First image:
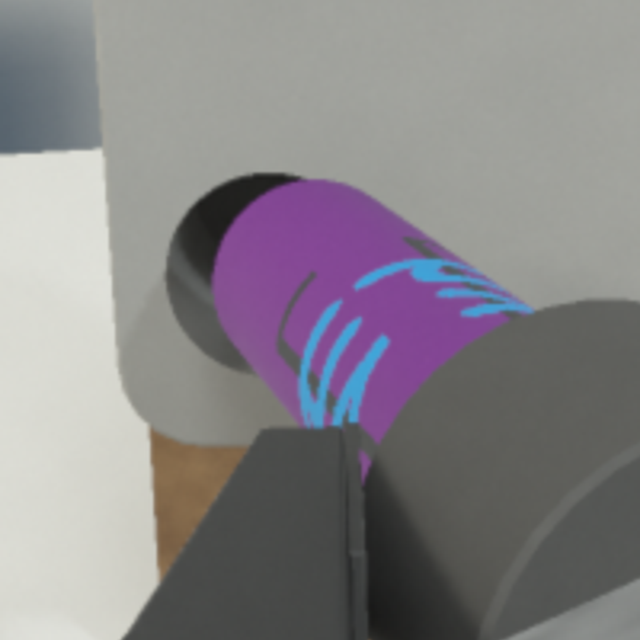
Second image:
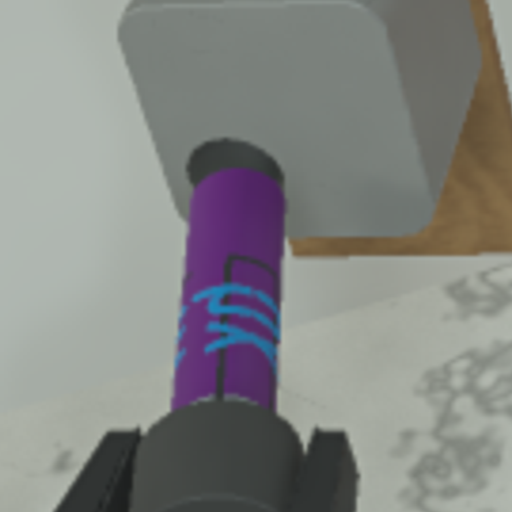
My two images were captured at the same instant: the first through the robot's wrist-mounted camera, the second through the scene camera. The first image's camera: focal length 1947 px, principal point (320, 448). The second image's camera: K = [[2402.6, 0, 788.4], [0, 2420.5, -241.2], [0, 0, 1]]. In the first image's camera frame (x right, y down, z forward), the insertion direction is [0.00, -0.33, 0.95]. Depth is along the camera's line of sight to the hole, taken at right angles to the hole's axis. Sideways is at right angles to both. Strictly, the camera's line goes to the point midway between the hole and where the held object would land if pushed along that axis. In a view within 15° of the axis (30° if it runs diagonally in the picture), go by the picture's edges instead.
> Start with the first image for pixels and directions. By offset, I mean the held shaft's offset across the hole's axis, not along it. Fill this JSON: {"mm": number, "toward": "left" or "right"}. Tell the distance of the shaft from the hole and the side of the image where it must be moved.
{"mm": 4.4, "toward": "left"}
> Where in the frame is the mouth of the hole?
(270, 276)
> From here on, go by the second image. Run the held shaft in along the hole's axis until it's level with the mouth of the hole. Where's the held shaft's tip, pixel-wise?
(251, 168)
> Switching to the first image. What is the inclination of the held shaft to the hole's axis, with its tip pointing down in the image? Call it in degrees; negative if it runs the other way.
0
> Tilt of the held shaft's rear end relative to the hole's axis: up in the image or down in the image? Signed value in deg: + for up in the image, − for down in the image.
0
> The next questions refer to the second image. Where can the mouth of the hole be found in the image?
(235, 176)
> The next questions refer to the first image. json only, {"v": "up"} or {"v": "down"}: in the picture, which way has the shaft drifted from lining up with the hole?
{"v": "up"}
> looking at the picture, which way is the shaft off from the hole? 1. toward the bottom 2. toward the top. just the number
2
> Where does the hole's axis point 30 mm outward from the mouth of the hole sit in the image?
(262, 350)
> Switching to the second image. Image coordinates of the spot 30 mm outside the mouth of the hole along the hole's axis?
(196, 268)
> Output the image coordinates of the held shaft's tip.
(238, 199)
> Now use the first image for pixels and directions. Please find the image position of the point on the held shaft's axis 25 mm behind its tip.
(371, 335)
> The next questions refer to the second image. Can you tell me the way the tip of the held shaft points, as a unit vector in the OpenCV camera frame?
[-0.15, -0.51, 0.85]
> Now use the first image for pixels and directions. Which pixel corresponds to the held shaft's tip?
(308, 276)
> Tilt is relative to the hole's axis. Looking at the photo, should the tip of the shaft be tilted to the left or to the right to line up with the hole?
To the right.
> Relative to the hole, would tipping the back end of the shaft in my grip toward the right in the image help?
No
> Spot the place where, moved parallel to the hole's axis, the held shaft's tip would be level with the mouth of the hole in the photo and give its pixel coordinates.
(308, 253)
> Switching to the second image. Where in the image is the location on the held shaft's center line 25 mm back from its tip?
(233, 274)
